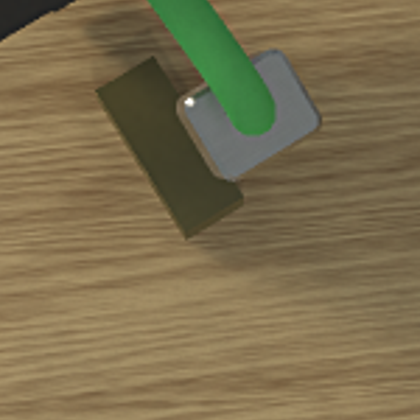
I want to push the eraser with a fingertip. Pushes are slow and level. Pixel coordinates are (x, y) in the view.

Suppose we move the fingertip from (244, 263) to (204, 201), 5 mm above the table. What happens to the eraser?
It slides along with almost no turn.
